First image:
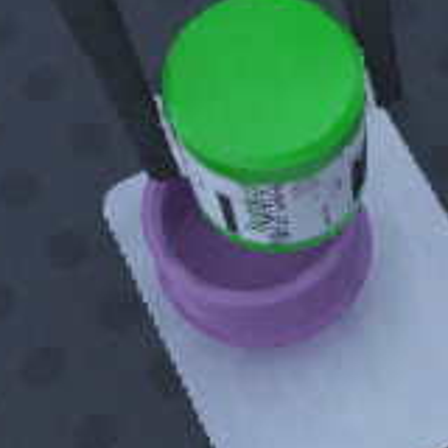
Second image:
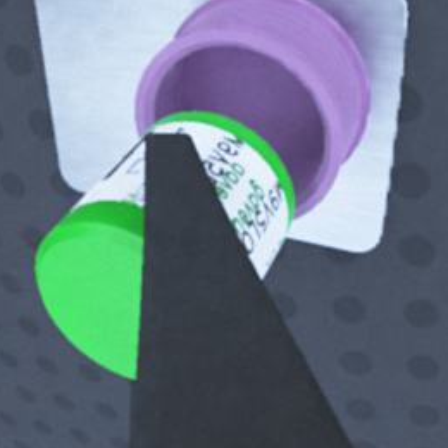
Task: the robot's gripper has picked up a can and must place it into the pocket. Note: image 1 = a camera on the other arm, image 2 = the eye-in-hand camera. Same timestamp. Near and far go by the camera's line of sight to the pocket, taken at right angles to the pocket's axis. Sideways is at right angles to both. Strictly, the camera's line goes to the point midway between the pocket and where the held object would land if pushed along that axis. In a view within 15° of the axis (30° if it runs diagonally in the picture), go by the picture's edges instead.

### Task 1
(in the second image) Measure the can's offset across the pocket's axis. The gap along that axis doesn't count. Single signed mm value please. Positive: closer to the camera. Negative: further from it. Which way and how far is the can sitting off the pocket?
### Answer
-8.4
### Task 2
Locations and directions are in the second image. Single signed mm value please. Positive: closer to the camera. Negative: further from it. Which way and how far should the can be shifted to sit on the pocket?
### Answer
8.4
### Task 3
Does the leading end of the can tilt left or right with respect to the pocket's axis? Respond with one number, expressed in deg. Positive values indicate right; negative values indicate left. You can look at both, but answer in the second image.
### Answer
1
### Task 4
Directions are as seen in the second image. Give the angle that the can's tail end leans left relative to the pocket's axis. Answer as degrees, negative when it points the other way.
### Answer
1
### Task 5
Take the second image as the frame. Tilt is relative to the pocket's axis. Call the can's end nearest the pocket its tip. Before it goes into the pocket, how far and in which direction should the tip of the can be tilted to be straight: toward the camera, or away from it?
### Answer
3° away from the camera
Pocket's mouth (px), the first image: (250, 204)
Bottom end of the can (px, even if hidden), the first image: (281, 176)
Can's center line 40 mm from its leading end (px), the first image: (266, 92)
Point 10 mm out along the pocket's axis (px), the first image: (243, 185)
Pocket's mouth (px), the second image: (233, 134)
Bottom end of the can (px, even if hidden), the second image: (215, 184)
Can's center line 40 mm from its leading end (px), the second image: (136, 290)
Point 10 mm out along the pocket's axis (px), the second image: (219, 154)
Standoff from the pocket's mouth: 9.1 mm
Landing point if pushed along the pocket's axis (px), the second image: (228, 165)
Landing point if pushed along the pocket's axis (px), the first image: (285, 193)
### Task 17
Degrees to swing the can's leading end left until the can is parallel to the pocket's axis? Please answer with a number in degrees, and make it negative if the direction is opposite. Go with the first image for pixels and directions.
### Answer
-2
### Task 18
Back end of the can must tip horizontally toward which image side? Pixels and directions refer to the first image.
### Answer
Left
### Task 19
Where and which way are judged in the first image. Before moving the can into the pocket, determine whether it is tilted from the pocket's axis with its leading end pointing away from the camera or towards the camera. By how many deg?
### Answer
Away, 2°
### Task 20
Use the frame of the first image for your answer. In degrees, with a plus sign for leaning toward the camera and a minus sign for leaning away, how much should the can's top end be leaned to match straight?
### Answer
-2°
